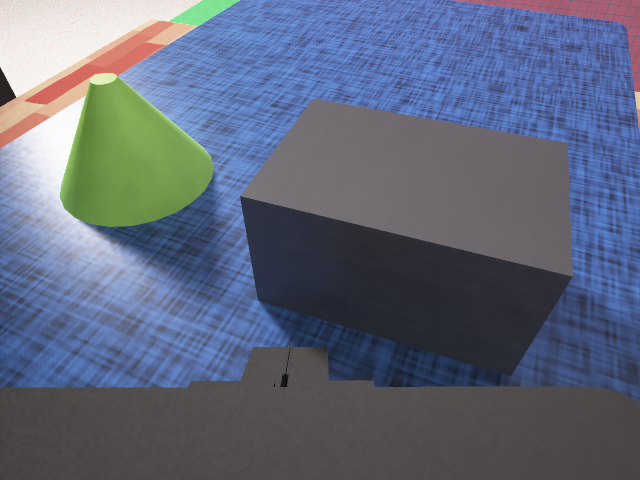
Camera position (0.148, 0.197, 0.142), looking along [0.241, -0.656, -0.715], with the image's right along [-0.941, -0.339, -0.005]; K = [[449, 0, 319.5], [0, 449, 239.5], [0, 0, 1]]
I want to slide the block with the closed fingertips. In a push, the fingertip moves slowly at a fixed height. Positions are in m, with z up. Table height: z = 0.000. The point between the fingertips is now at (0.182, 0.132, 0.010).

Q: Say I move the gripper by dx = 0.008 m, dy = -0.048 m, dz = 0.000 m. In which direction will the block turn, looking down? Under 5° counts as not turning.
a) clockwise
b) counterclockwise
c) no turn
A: a

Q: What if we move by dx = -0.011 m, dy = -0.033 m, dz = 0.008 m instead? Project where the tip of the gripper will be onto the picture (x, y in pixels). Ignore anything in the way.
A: (353, 284)

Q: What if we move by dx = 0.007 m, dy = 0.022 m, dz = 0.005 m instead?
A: (238, 416)
